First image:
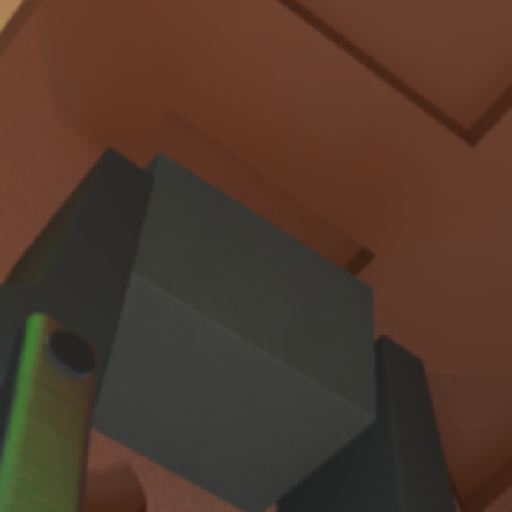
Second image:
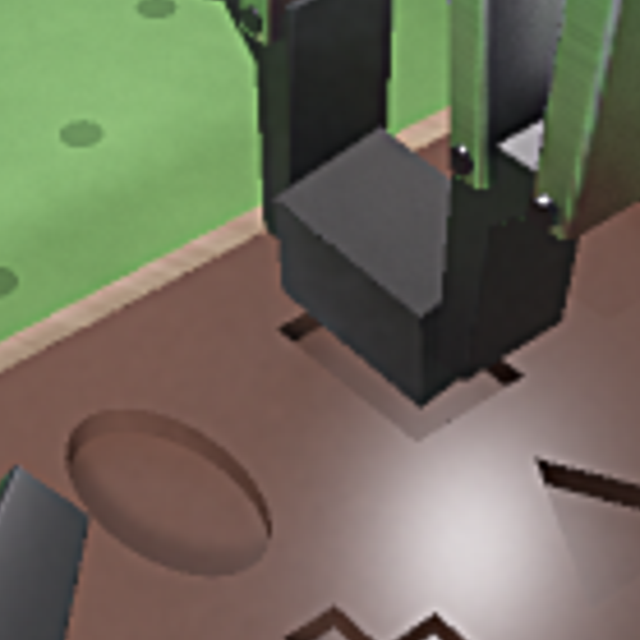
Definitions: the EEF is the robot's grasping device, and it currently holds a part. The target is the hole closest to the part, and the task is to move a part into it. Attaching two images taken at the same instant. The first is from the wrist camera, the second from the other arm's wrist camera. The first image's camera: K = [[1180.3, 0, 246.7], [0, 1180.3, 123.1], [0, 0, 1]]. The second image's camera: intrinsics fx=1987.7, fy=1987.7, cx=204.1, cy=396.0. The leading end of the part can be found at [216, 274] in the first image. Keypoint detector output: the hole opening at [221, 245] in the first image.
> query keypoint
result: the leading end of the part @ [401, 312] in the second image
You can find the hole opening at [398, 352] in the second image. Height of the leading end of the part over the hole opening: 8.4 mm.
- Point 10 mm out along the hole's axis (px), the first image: [216, 284]
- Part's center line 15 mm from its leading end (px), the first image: [205, 357]
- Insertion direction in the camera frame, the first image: [0.04, -0.41, 0.91]
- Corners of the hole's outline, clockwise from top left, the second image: [276, 328], [382, 269], [525, 375], [416, 443]
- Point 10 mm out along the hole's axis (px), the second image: [401, 306]
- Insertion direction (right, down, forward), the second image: [0.02, 0.71, 0.70]
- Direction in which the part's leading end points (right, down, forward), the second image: [0.09, 0.61, 0.79]
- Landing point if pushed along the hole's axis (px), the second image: [398, 349]
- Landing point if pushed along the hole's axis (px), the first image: [220, 241]
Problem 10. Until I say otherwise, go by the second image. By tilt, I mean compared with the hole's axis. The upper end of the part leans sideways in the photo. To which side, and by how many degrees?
Left, 3°
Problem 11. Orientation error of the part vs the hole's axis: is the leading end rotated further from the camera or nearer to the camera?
Further
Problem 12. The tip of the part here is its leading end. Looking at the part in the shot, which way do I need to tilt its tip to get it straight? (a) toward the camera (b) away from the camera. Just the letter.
a
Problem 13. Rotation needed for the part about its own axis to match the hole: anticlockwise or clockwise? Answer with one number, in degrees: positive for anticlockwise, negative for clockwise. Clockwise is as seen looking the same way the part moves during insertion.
0
